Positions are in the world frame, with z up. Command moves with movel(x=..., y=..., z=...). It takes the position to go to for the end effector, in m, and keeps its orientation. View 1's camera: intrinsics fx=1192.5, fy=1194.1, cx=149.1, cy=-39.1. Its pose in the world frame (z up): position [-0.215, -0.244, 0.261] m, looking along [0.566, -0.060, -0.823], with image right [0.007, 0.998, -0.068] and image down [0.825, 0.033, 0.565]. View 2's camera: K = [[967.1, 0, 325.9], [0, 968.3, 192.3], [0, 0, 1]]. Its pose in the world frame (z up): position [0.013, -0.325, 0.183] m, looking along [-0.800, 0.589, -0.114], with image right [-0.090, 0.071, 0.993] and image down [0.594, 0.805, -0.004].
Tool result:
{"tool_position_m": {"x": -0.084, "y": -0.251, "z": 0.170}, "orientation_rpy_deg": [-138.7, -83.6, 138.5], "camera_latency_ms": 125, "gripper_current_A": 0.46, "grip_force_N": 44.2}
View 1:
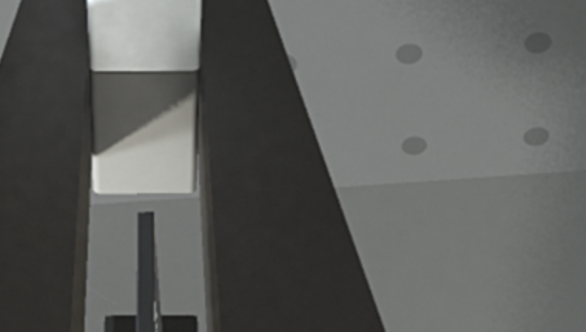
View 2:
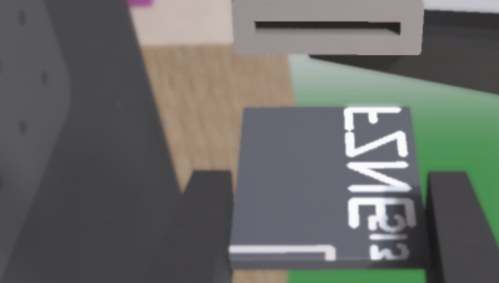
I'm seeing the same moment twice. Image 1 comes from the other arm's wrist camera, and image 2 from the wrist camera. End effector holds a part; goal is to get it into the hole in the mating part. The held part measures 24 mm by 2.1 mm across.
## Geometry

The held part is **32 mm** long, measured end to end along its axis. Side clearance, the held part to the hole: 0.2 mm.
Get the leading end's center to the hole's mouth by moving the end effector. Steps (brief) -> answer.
Now at {"x": -0.084, "y": -0.251, "z": 0.170}
Move by {"x": -0.026, "y": 0.000, "z": -0.002}
x: -0.084 - 0.026 = -0.110
y: -0.251 + 0.000 = -0.251
z: 0.170 - 0.002 = 0.168
=> movel(x=-0.110, y=-0.251, z=0.168)

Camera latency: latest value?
125 ms

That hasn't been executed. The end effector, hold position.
movel(x=-0.084, y=-0.251, z=0.170)
